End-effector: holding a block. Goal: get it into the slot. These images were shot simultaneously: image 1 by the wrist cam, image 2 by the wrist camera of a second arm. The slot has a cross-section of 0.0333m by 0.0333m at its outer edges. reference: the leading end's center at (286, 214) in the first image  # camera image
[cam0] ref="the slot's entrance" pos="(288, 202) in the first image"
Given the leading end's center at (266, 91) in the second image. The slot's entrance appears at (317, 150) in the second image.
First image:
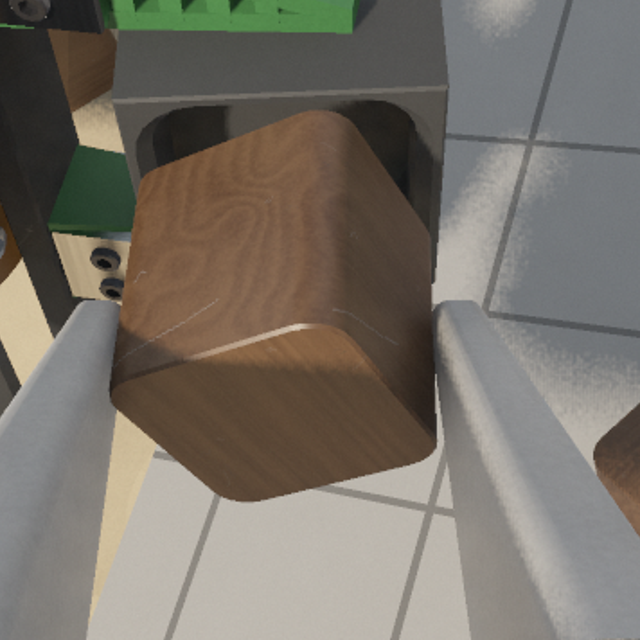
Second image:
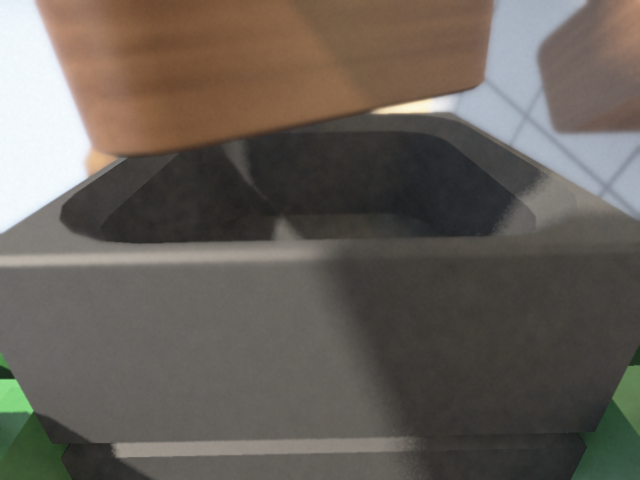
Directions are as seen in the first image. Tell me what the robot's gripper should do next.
Swing the block's tail end 2 deg right and 4 deg to the far side, pivoting on its leading end. Turn it 26 deg clockwise, as seen from its tail end. Move the block 5 mm to the far side. Then guide it straight in.
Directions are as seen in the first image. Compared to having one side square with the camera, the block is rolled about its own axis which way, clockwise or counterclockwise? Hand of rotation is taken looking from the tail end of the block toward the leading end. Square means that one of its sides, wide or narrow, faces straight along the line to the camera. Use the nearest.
counterclockwise
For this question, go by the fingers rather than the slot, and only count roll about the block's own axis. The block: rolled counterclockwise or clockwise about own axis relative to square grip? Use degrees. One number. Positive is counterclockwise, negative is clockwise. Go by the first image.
30
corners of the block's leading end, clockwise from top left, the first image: (124, 178), (336, 96), (442, 248), (246, 310)
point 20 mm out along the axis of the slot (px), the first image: (288, 328)
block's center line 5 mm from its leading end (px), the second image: (258, 31)
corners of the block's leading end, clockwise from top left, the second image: (96, 96), (330, 62), (511, 84), (89, 173)
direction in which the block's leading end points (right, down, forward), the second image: [0.08, 0.86, 0.50]
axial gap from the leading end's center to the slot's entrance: 6 mm
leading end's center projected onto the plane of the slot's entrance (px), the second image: (271, 151)
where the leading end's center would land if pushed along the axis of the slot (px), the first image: (287, 179)
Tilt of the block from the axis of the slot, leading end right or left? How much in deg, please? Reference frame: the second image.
4 deg right
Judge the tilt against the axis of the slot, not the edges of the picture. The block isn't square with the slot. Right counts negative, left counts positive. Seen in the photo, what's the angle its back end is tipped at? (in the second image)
4°
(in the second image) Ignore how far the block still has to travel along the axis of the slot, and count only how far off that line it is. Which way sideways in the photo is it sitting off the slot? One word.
left
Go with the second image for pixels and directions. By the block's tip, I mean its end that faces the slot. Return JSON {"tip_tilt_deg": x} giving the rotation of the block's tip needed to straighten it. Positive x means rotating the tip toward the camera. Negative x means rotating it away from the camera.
{"tip_tilt_deg": 2}
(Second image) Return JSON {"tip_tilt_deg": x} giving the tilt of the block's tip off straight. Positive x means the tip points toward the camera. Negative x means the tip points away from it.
{"tip_tilt_deg": -2}
